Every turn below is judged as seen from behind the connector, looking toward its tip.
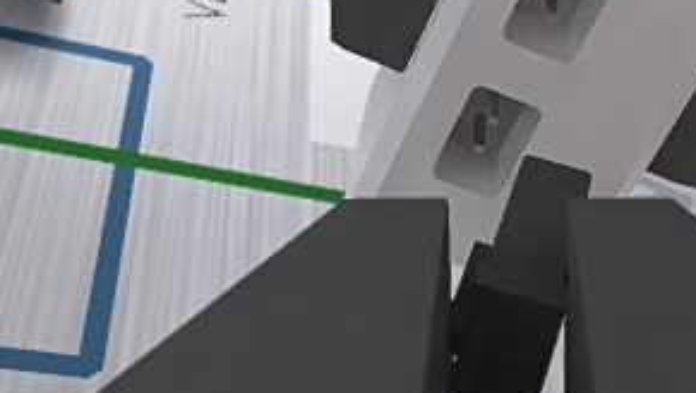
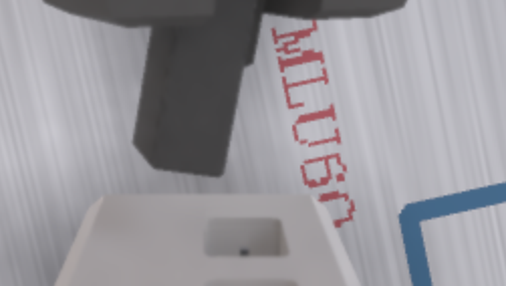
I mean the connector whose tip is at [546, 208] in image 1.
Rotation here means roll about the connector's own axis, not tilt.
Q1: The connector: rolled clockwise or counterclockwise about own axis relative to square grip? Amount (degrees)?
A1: 12° clockwise
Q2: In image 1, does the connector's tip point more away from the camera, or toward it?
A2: Away
